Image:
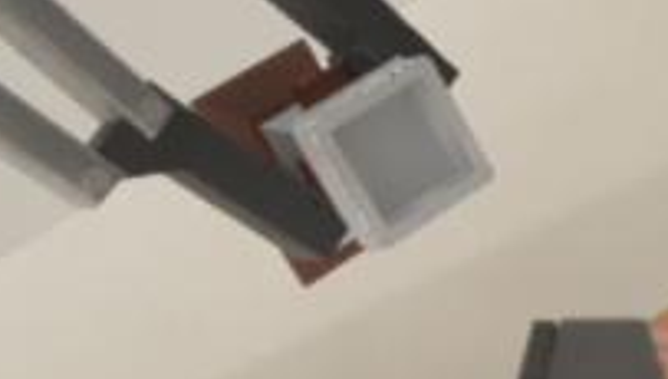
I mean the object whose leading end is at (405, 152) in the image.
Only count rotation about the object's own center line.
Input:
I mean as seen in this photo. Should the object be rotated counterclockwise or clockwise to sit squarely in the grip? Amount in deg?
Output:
counterclockwise, 22 degrees
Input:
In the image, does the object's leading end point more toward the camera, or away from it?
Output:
toward
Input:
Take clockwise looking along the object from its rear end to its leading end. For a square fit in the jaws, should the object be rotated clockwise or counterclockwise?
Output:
clockwise
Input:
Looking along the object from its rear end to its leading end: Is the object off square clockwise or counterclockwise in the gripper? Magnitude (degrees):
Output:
counterclockwise, 22 degrees
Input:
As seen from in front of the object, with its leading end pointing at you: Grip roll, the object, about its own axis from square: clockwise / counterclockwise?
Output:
clockwise
